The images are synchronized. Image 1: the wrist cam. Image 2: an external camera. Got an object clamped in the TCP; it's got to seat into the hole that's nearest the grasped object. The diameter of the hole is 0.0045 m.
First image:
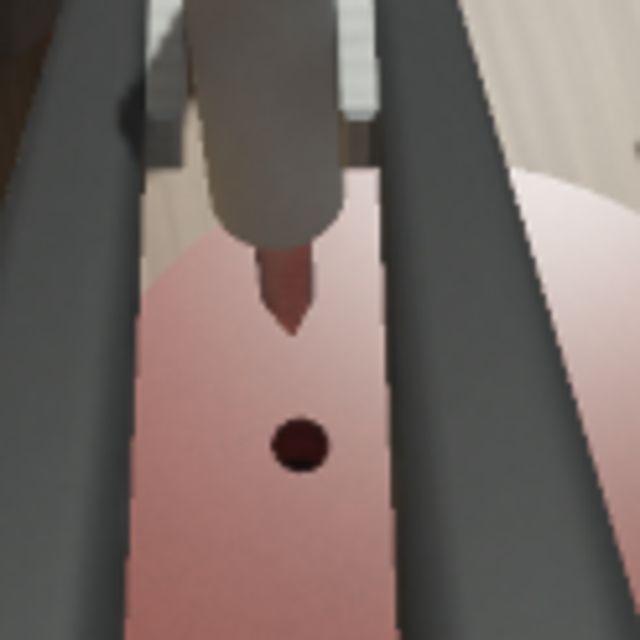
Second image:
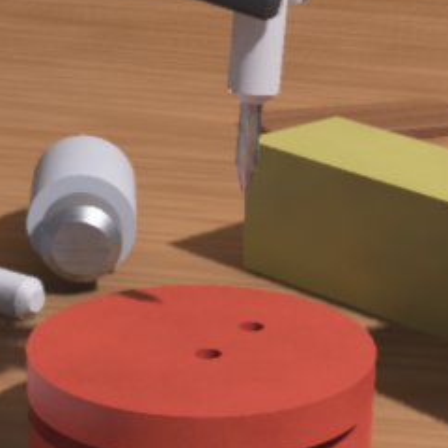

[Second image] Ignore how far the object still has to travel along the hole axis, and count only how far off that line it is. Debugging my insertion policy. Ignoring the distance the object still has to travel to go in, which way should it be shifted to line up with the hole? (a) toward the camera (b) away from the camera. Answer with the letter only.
a
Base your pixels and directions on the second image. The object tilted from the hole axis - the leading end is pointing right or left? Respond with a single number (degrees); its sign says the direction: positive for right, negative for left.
-4
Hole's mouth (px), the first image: [300, 445]
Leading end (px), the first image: [291, 333]
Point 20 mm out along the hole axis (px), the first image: [304, 327]
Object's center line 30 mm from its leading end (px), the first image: [266, 82]
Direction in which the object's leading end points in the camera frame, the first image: [0.06, 0.58, 0.81]
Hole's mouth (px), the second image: [251, 326]
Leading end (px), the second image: [243, 193]
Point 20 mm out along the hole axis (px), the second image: [253, 217]
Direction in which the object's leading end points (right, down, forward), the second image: [-0.14, 0.93, 0.35]
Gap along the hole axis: 24 mm
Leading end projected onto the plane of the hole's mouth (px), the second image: [241, 322]
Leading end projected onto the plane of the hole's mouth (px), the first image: [288, 472]
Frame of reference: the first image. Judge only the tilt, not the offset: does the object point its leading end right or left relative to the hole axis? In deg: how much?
Right, 3°
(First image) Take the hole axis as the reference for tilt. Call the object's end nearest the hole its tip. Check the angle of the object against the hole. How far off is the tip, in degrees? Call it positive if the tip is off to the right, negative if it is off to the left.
+3°
